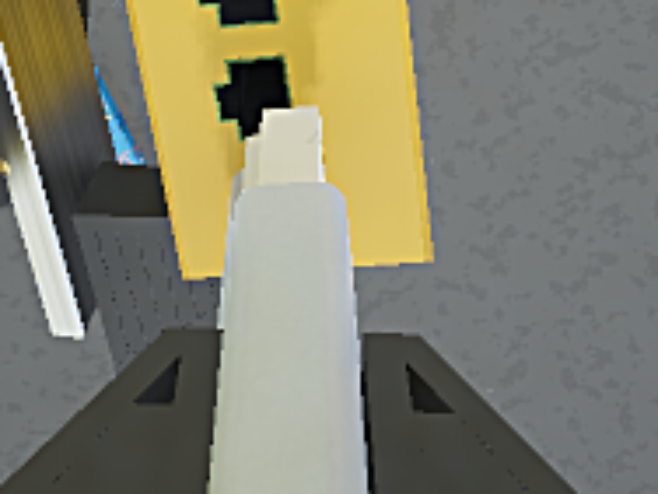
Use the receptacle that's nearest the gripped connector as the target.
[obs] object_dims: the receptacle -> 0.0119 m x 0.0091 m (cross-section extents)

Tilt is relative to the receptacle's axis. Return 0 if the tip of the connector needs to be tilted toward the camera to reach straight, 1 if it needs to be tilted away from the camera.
0
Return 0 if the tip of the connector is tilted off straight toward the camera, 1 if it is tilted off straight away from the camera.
1
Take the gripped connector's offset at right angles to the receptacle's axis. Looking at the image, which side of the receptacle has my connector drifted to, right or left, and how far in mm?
Right, 4.4 mm
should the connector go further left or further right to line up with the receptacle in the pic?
further left
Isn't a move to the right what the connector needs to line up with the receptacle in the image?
No
